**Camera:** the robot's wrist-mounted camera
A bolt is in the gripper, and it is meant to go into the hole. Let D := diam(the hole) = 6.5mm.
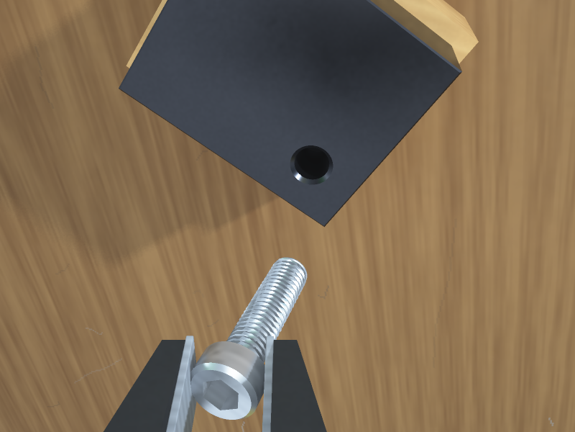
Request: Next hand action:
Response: Tilt the bolt's rear end 11 deg right, pivoting on its leading end. Move the bolt 0.7 mm away from the camera. Then push it straight in.
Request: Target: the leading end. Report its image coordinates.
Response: (290, 272)
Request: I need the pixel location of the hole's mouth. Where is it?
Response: (311, 165)
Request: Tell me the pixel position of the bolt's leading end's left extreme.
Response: (273, 266)
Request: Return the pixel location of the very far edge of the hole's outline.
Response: (308, 180)
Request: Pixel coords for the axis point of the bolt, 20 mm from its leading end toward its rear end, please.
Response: (231, 376)
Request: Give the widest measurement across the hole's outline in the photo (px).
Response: 35 px
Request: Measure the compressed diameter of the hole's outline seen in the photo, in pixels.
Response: 32 px
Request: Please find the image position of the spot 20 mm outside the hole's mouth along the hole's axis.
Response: (299, 221)
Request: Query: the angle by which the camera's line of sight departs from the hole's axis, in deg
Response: 26 deg
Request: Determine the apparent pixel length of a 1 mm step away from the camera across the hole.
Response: 5.0
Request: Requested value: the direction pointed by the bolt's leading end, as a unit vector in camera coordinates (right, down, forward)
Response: [0.32, -0.48, 0.82]
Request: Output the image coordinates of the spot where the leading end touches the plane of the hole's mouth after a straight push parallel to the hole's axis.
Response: (313, 162)
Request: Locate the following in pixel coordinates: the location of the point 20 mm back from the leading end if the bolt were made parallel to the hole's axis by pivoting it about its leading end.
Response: (266, 382)
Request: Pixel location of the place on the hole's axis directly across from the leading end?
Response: (287, 275)
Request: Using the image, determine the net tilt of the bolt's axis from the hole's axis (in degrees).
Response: 11 deg
